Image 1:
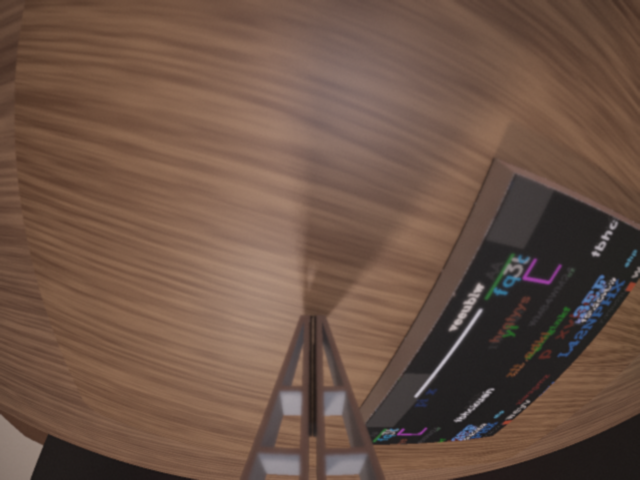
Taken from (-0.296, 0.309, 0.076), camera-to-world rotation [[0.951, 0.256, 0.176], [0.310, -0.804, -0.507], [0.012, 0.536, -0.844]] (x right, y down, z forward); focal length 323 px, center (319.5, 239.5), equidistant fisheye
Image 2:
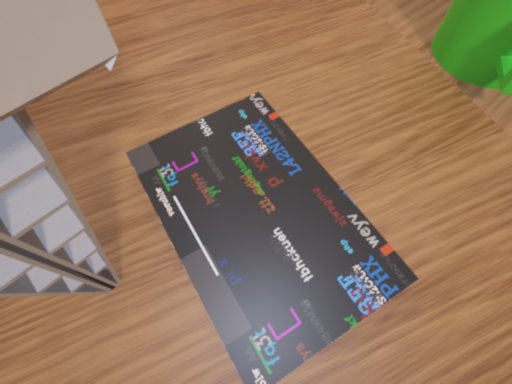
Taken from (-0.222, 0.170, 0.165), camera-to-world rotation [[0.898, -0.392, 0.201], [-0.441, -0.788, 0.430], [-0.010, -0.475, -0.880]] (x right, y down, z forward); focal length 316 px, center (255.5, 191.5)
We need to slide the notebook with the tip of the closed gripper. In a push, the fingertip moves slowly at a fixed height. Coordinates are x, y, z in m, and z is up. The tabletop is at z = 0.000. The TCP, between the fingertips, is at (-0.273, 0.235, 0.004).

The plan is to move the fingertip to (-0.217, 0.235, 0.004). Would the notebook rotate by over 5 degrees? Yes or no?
No

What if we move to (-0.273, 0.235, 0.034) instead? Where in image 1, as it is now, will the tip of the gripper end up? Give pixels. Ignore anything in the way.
(312, 405)

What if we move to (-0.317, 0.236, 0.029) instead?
(153, 349)

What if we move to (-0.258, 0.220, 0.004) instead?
(341, 358)

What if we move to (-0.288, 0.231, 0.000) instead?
(267, 313)
